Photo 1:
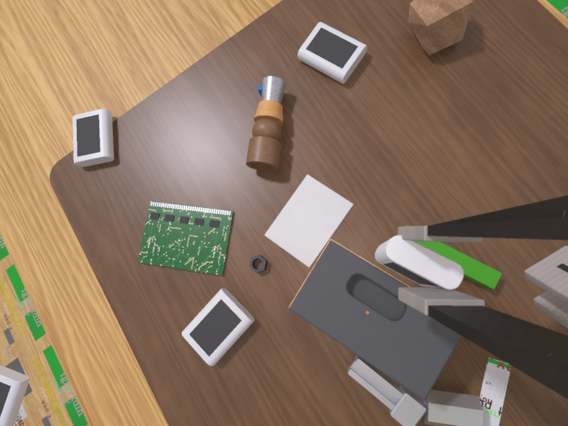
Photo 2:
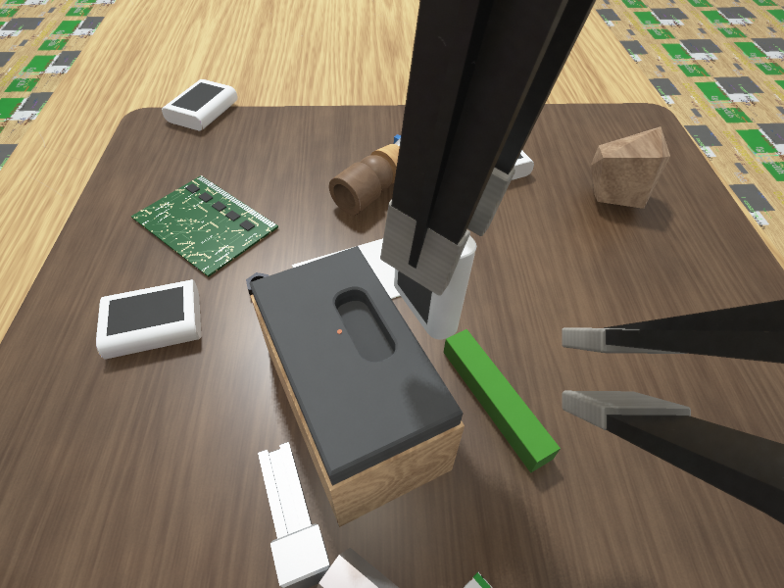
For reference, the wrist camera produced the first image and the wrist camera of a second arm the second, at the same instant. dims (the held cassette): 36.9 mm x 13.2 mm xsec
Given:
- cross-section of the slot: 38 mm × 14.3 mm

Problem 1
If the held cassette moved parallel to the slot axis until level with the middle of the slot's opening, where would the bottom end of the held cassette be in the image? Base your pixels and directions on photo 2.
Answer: [424, 307]

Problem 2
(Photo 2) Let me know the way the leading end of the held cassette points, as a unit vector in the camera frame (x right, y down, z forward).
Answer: [-0.03, 0.63, 0.78]

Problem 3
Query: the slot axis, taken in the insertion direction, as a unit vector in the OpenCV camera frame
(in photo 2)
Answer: [-0.01, 0.63, 0.78]

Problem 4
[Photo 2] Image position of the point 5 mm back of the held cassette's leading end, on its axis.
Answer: [425, 297]

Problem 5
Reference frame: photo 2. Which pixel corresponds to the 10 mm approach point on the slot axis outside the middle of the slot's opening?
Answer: [363, 307]

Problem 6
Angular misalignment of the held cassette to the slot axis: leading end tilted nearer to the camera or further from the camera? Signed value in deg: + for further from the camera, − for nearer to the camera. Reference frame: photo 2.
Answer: 0

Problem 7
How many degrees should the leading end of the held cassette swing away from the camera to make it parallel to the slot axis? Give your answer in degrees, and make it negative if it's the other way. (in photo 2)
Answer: 0

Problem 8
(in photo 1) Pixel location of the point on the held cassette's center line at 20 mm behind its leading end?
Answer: [411, 263]

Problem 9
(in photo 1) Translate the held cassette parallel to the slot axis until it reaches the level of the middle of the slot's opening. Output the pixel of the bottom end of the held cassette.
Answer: [403, 264]

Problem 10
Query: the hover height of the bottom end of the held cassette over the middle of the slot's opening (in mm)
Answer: 1.4

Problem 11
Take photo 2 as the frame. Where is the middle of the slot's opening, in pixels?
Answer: [364, 322]

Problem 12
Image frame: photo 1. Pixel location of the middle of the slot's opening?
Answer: [376, 297]

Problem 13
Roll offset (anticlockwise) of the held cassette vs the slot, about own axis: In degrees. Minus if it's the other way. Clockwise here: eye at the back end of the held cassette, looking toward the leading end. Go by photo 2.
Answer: +3

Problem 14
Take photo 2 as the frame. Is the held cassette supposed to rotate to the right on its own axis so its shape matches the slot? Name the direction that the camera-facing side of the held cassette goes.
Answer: No

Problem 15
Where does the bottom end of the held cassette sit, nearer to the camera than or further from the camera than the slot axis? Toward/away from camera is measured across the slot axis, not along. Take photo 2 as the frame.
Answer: Further

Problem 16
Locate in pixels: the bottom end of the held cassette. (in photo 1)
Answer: [404, 264]

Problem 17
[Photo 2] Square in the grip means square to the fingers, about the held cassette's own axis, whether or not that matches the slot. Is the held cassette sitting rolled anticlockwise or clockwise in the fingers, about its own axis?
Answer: Clockwise

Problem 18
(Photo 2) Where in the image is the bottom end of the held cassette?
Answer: [424, 305]

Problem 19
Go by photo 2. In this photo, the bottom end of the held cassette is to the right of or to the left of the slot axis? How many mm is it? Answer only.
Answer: 24.8 mm right

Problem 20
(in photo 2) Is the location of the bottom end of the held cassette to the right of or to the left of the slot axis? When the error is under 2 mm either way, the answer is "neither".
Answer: Right

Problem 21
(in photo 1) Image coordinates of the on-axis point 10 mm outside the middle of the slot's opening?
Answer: [378, 298]

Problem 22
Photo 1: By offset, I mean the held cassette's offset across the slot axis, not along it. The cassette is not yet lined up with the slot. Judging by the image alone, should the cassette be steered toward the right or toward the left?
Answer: Toward the left

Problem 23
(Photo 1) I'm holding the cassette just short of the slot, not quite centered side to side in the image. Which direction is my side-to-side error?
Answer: Rightward.

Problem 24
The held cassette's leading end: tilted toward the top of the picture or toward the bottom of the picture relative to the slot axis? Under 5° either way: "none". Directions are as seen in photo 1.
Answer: none

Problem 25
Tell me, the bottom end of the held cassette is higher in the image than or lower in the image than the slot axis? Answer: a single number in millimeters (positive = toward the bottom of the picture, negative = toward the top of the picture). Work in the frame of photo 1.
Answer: -19.9

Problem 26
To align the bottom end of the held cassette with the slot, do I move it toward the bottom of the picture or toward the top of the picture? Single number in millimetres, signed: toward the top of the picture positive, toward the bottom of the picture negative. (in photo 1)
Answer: -19.9

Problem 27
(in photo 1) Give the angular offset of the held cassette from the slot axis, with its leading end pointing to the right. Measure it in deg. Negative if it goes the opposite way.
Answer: -1
